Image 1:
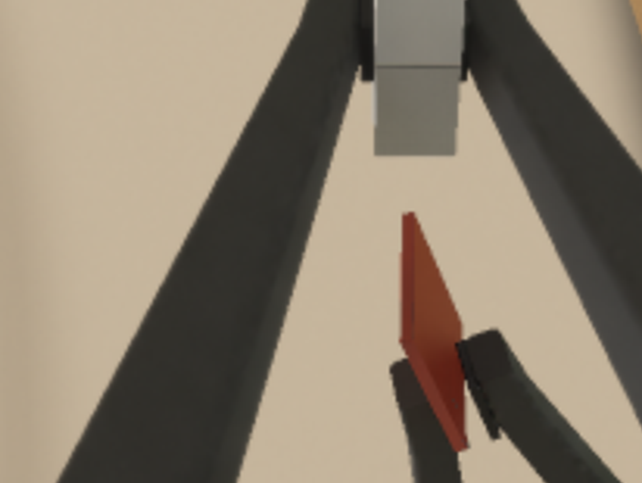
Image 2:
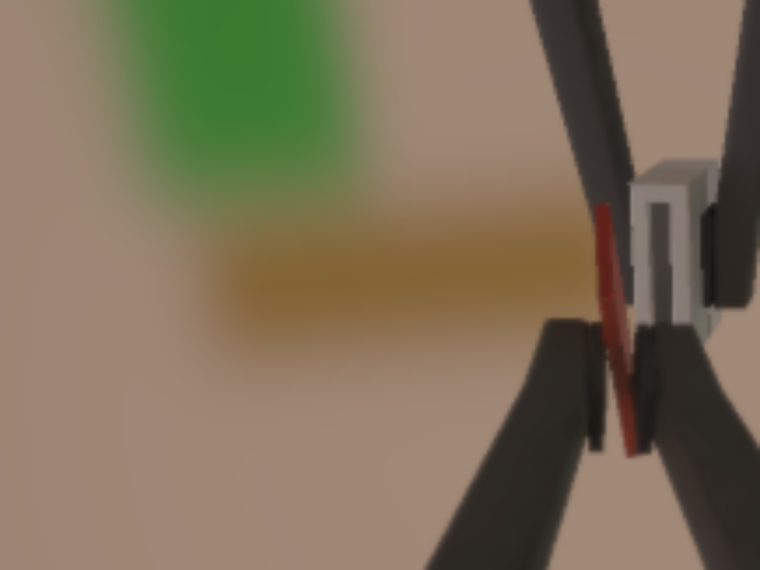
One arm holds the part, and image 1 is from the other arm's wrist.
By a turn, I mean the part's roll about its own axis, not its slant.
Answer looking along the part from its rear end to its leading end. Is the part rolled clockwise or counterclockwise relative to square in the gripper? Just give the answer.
counterclockwise
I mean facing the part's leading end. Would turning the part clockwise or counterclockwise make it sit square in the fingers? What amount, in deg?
counterclockwise, 13 degrees
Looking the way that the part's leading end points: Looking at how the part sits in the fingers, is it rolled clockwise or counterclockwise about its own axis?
counterclockwise
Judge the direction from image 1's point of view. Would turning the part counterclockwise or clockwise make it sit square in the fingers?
counterclockwise
